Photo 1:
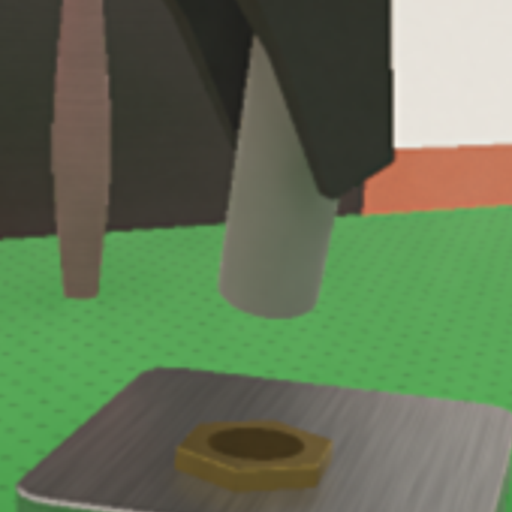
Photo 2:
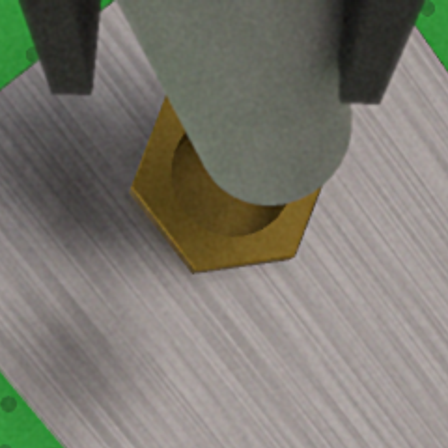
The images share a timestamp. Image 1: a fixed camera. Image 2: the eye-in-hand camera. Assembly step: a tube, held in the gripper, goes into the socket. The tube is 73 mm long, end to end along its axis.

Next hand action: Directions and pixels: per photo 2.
Swing the tube's back end 18.2 degrees right and 7.2 degrees down in the image, pivoting on its tip. Shift the tube 0.9 mm up in the image. Then slide it straight in.
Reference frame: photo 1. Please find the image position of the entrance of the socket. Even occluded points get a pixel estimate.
(255, 443)
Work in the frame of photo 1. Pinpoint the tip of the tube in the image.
(268, 290)
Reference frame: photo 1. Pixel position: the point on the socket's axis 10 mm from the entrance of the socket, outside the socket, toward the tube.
(258, 403)
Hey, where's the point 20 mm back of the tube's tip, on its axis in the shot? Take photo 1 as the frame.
(281, 212)
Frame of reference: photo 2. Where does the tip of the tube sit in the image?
(273, 128)
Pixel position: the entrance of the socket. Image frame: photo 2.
(233, 173)
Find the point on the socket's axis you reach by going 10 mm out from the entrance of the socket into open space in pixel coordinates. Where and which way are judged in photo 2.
(242, 161)
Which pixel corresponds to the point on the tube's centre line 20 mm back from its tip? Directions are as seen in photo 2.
(256, 69)
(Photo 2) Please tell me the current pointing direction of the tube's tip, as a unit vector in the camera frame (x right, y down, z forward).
[0.19, 0.04, 0.98]
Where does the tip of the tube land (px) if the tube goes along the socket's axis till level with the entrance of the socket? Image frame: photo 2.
(233, 178)
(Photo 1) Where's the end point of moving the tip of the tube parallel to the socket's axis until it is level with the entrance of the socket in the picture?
(259, 442)
